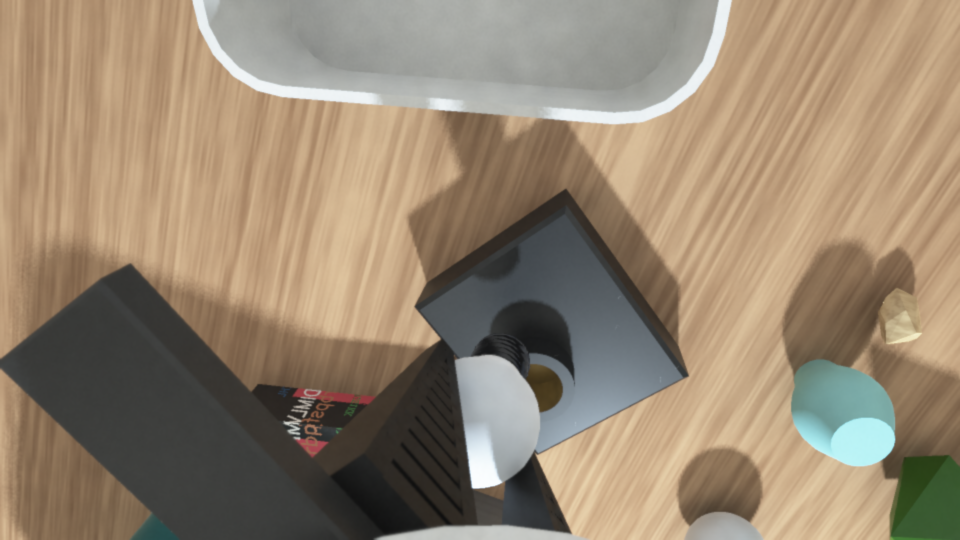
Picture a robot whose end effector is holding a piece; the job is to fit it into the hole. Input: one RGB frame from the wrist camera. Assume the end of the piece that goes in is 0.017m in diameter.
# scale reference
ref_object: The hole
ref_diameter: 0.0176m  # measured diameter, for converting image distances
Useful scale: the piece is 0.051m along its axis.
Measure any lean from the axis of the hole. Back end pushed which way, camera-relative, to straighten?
Away from the camera.
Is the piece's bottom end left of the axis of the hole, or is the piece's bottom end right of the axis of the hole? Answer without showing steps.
left
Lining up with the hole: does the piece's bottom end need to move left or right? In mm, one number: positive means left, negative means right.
-10.6
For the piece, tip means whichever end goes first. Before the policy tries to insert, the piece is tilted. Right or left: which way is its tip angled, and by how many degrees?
Right, 5.0 degrees
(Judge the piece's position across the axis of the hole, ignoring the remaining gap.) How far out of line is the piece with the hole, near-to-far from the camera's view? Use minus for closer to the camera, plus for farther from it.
-13.8 mm
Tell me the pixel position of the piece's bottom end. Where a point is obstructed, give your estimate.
(502, 358)
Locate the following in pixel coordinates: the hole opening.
(534, 388)
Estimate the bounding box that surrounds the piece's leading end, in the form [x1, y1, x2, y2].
[476, 333, 528, 382]
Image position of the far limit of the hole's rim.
(530, 412)
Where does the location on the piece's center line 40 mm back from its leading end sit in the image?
(472, 429)
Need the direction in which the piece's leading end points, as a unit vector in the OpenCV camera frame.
[0.20, -0.27, 0.94]
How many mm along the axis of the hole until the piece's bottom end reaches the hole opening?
8.2 mm
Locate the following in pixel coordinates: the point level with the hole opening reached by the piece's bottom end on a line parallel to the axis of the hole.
(504, 344)
